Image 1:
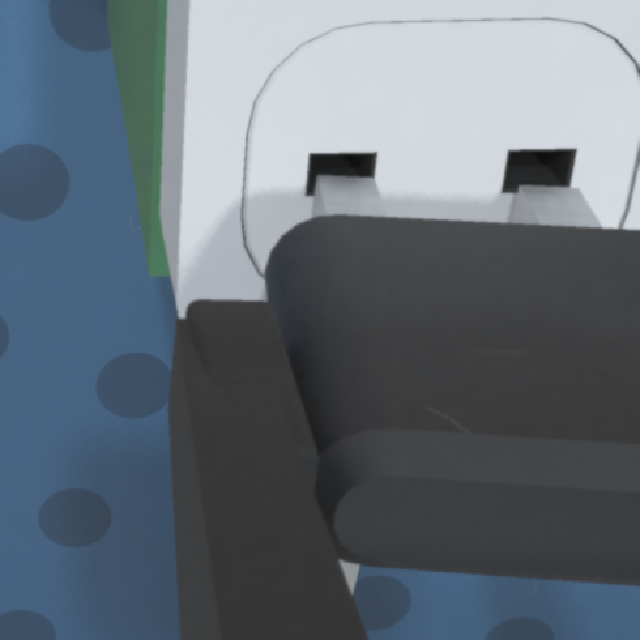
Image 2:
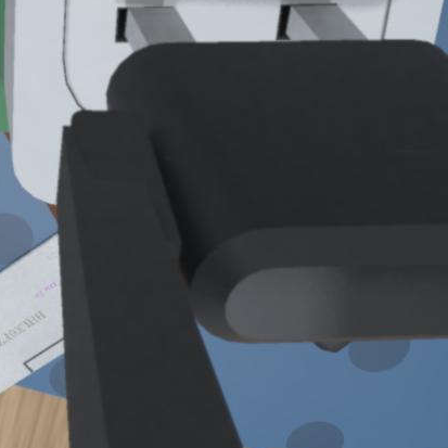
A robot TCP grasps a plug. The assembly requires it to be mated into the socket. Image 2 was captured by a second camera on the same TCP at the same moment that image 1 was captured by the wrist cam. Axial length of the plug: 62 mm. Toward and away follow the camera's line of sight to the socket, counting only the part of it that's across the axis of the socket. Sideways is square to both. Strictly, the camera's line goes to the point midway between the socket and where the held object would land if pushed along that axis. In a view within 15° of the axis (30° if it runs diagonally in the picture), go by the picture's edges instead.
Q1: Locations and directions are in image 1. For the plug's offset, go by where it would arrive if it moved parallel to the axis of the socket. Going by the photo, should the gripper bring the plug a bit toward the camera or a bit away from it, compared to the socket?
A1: A bit toward the camera, 1 mm.
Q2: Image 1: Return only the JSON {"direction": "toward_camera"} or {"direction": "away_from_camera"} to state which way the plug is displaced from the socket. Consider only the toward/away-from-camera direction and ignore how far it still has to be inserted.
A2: {"direction": "away_from_camera"}
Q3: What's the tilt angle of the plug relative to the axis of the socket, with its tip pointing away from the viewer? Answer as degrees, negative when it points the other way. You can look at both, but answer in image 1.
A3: 3
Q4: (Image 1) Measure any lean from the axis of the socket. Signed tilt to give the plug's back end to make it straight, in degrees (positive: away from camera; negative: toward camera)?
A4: +3°
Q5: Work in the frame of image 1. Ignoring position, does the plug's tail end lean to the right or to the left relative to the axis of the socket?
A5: left
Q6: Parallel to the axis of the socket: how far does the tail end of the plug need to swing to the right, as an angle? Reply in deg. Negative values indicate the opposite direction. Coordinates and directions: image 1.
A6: 4
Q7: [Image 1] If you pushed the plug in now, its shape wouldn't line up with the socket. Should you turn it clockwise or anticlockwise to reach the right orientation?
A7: Turn it anticlockwise.
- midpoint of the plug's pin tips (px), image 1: [443, 196]
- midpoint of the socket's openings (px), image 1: [439, 172]
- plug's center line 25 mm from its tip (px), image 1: [486, 301]
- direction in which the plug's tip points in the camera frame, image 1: [0.11, -0.50, 0.86]
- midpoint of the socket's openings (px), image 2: [224, 23]
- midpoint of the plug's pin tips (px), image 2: [230, 18]
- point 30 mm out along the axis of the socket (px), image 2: [278, 129]
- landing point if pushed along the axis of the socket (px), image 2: [226, 11]
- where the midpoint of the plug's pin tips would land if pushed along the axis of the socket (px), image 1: [437, 187]
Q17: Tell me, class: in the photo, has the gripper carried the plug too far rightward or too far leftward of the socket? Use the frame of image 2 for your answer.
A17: It has carried it too far rightward.
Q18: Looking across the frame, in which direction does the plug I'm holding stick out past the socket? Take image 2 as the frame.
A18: To the right.
